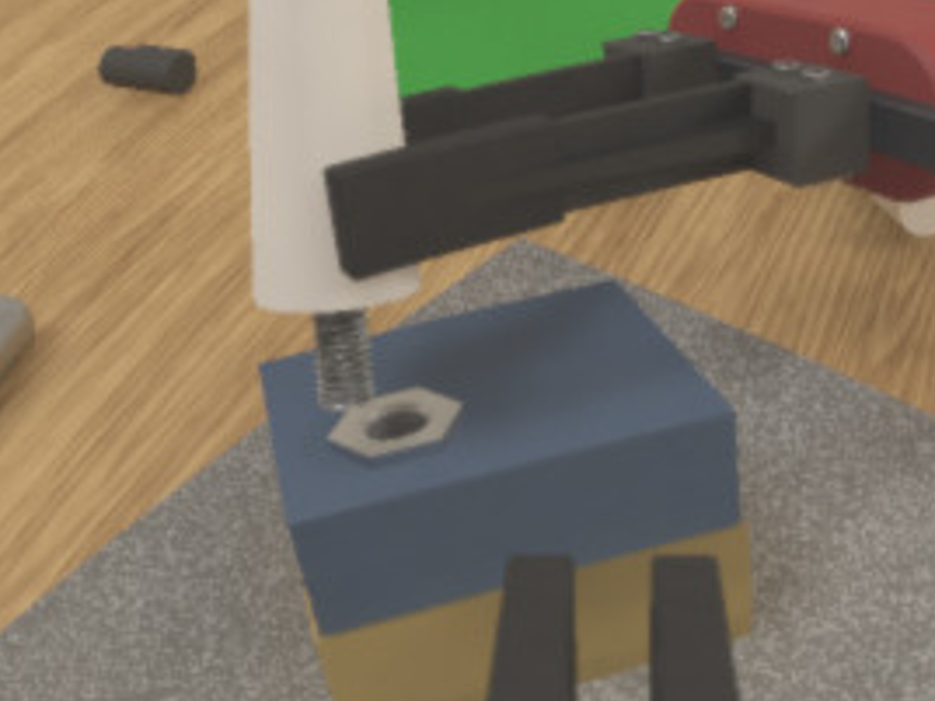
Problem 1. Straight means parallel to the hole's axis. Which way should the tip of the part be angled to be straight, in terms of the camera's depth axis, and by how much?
Away from the camera, 8°

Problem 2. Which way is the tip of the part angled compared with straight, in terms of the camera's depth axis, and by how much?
Toward the camera, 8°

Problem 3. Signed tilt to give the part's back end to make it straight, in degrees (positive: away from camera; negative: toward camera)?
-8°

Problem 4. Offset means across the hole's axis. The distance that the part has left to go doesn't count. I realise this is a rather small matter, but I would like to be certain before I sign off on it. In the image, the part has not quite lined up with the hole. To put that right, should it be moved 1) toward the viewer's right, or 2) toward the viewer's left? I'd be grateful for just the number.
1

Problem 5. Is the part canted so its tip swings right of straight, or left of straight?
Left

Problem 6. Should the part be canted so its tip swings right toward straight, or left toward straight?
Right

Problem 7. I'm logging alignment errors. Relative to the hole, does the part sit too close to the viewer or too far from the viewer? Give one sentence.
It sits too close to the viewer.

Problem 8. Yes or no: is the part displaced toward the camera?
Yes
